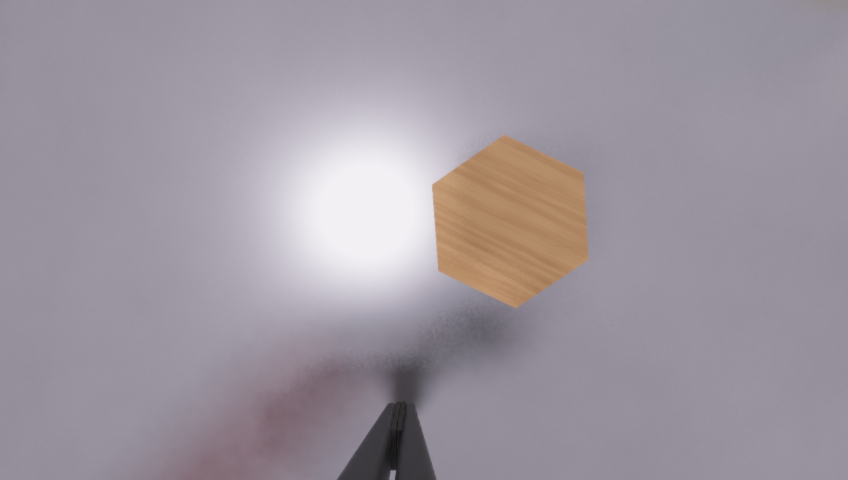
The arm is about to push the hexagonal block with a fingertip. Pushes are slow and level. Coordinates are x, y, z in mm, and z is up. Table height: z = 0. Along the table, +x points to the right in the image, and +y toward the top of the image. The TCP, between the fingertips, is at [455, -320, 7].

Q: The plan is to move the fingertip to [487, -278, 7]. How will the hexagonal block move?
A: It slides, and turns counterclockwise by about 25° (seen from above).

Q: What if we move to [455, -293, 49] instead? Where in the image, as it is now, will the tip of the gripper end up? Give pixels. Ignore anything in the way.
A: [386, 377]
